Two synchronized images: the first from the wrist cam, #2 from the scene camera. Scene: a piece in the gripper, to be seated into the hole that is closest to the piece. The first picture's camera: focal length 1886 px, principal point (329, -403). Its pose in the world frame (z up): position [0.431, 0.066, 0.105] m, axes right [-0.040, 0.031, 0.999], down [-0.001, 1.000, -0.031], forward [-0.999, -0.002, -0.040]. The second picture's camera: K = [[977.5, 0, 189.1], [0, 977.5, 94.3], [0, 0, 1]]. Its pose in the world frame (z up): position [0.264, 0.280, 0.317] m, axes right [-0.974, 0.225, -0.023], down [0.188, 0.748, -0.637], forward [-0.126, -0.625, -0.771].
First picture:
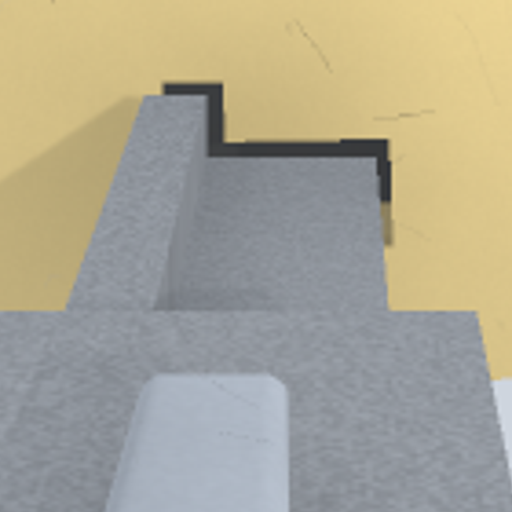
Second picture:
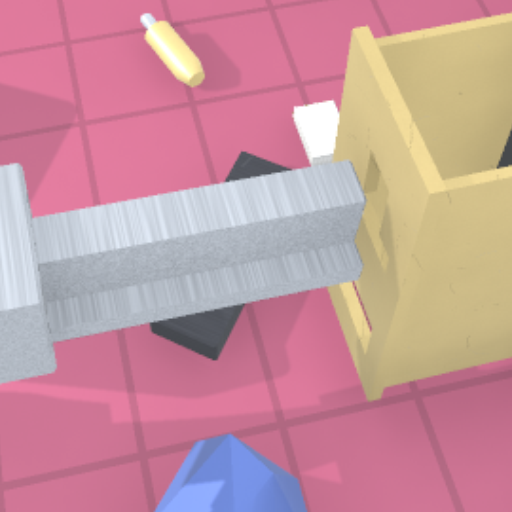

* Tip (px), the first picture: (260, 209)
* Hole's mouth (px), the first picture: (277, 194)
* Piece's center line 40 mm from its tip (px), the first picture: (246, 331)
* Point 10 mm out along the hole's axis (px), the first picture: (271, 219)
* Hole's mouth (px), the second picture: (373, 201)
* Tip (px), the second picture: (351, 208)
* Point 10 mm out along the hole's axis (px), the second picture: (339, 208)
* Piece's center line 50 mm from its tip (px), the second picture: (177, 242)
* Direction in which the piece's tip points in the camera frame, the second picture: [0.97, -0.16, 0.16]
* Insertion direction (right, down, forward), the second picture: [0.97, -0.19, 0.13]
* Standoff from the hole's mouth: 6.2 mm
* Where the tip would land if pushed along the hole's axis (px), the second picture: (372, 204)
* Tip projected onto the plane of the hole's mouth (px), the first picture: (263, 193)
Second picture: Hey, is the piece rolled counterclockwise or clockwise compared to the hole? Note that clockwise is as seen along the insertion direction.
Clockwise
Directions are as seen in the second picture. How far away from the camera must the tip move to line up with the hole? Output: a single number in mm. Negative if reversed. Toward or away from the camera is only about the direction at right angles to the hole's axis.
-1.6
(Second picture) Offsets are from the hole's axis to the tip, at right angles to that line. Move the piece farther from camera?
No
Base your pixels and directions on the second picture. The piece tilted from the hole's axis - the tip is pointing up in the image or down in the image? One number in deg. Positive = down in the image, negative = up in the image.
1
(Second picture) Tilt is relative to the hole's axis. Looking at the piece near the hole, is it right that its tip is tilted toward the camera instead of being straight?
No
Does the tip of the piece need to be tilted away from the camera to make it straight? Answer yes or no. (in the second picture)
no
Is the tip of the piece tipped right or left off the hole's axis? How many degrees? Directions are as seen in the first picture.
Left, 2 deg
